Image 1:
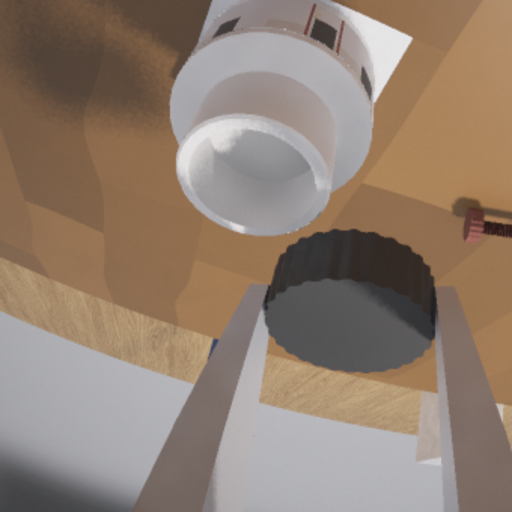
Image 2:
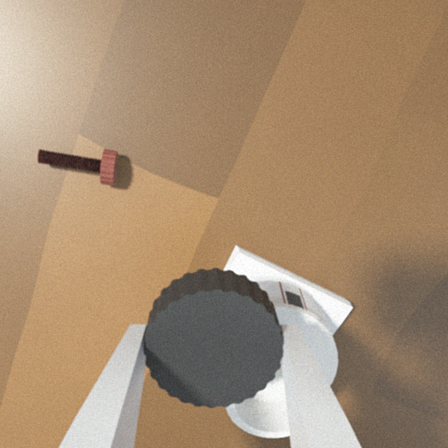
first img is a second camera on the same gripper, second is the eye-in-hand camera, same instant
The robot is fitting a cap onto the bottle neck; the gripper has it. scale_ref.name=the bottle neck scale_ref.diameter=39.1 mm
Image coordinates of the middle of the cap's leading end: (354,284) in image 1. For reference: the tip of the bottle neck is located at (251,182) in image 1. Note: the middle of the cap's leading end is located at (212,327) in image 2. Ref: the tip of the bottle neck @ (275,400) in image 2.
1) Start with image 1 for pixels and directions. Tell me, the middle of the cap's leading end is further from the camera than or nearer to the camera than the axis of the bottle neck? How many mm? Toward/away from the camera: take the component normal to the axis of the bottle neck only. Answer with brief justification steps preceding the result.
Image 1: leading end at (354,284), bottle neck at (251,182)
Image 2: leading end at (212,327), bottle neck at (275,400)
Let g be the gap along the axis, d the offset away from image 1's camera, and s the offset to the right in image 1
s ≈ 30.5 mm
In image 1 it looks 19.0 mm out along the axis: 0.69 g + 0.72 d - 0.12 s = 19.0
In image 2 it looks -27.5 mm out along the axis: 0.63 g - 0.72 d - 0.29 s = -27.5
Solving: g = 3.0 mm, d = 28.6 mm
Answer: Further, 28.6 mm

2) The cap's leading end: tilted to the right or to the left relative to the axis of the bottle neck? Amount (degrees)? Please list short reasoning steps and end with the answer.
Leading end at (354,284)
10 mm back along its center line: (350,313)
If it were straight, that would be at (352,313)
The difference has a component of 1.6 px to the left
At about 3.75 px/mm, that's 1.6 / 3.75 = 0.4 mm
Its rear end leans asin(0.4 / 10) = 2° that way, so its leading end points to the right
Answer: Right, 2°
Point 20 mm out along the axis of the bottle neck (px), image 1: (233,243)
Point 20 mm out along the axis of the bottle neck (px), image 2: (281,437)
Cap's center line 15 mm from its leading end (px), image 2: (214,351)
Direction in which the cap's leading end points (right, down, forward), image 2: [-0.04, -0.47, 0.88]
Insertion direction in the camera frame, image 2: [0.00, -0.46, 0.89]
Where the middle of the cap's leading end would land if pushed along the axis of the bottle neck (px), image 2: (213,322)
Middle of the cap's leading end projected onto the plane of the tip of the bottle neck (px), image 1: (354,275)

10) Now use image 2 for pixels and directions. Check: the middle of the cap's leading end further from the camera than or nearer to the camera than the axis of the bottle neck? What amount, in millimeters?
Nearer, 36.5 mm
